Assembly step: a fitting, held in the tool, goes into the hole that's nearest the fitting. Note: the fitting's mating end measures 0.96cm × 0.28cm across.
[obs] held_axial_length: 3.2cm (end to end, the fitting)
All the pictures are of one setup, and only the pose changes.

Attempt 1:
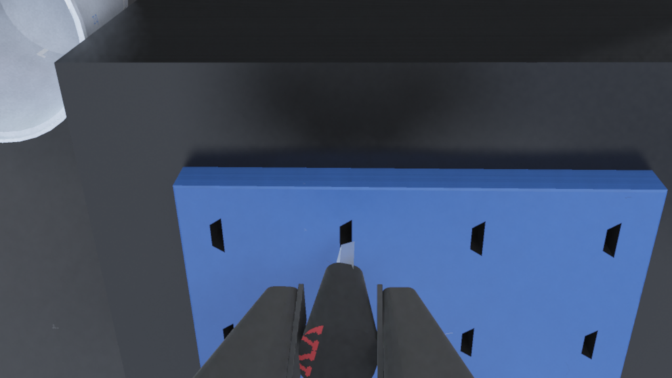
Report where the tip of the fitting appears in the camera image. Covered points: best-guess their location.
[344, 255]
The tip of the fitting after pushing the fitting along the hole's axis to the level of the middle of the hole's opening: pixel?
[345, 230]
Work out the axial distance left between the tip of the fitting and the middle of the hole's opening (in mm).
10.6 mm

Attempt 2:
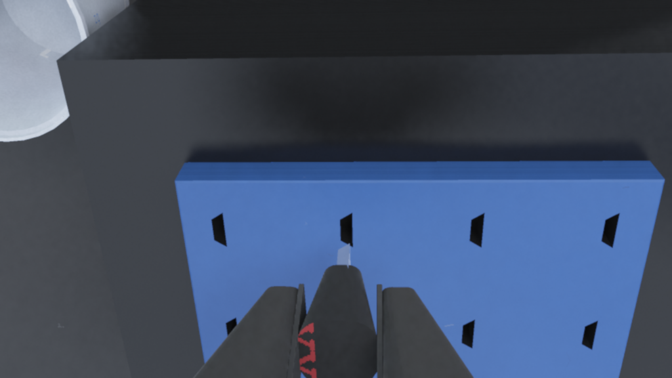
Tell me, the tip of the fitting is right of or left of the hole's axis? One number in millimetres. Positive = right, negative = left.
0.0
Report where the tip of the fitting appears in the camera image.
[344, 259]
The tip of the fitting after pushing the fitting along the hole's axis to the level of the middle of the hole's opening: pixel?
[346, 230]
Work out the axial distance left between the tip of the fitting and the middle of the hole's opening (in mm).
12.8 mm

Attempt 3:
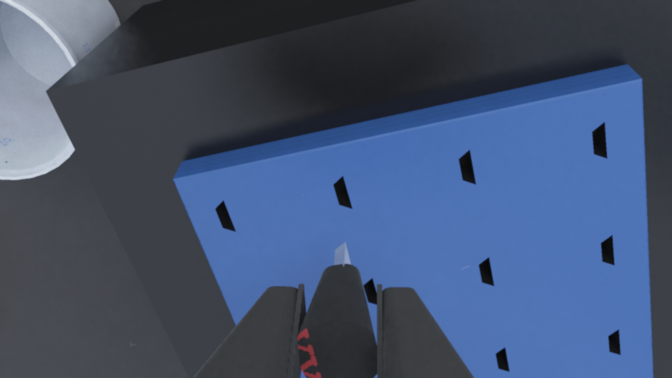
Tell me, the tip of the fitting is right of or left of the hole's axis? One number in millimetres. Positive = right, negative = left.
1.5
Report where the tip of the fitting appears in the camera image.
[343, 258]
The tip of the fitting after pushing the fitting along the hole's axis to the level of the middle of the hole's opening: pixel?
[346, 209]
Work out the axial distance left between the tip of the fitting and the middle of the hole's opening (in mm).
21.9 mm

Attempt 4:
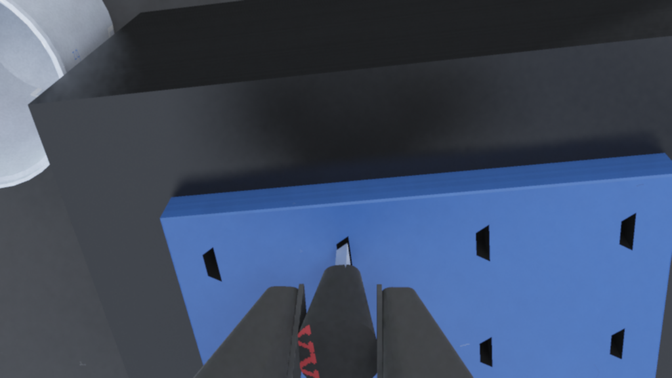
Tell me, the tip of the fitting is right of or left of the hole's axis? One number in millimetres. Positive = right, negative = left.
0.0
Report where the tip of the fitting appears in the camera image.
[344, 259]
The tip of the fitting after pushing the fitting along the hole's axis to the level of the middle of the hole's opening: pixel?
[344, 254]
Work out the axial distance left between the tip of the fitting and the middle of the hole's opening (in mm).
2.1 mm

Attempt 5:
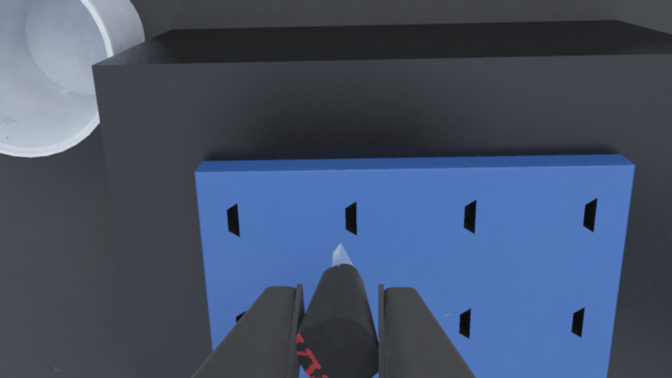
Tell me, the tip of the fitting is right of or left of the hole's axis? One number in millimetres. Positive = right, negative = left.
-1.6
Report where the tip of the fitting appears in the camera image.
[344, 259]
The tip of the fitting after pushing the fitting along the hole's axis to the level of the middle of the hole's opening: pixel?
[345, 215]
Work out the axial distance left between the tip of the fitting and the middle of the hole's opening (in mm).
27.5 mm

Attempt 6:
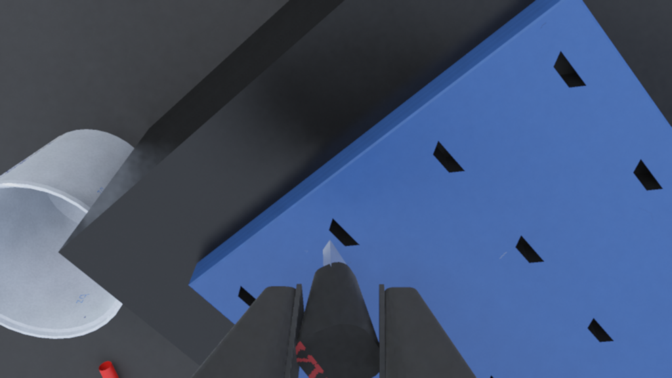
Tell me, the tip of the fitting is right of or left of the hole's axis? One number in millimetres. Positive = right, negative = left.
-1.4
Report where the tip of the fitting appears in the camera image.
[334, 255]
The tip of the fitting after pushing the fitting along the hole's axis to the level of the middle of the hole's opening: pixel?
[336, 229]
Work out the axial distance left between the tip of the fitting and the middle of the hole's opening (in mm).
11.2 mm

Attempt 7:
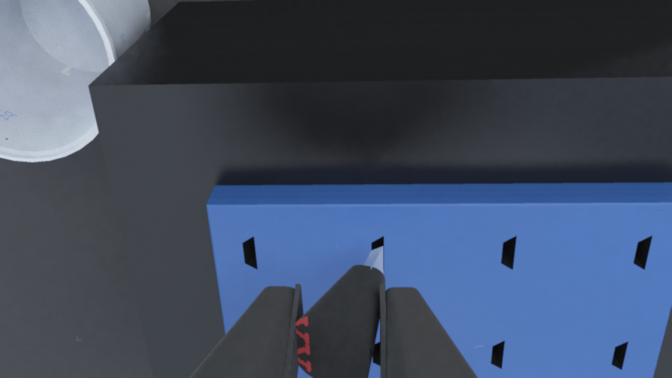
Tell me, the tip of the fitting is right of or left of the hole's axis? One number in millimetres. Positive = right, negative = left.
0.0
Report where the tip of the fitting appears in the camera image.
[377, 261]
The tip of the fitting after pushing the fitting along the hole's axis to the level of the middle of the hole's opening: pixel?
[377, 235]
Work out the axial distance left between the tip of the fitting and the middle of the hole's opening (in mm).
11.1 mm

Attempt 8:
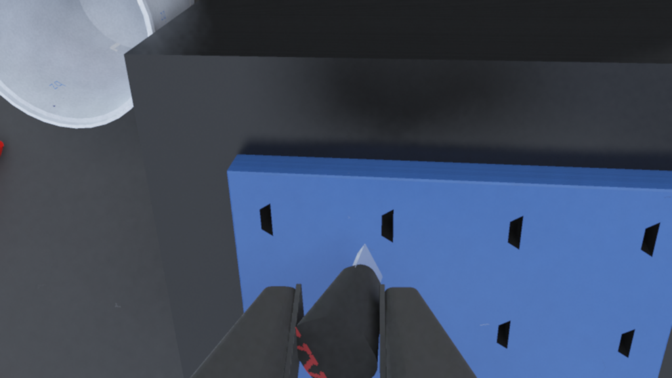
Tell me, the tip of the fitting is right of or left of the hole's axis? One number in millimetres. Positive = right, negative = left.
-3.1
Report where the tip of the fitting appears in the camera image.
[368, 261]
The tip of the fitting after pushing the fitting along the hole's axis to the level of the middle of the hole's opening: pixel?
[376, 217]
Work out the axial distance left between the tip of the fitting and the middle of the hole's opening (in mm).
19.8 mm
